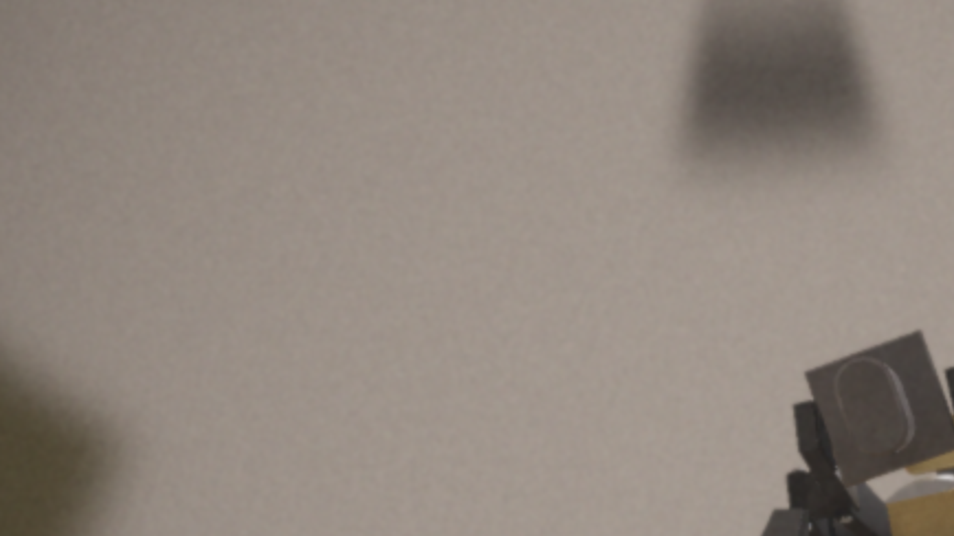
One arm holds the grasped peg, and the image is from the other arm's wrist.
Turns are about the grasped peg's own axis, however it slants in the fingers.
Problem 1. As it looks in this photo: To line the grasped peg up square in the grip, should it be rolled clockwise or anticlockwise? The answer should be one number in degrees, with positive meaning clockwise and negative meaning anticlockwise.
7

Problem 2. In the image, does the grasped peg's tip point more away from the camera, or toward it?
toward

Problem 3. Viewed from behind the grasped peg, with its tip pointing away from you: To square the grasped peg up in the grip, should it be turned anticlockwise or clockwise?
anticlockwise
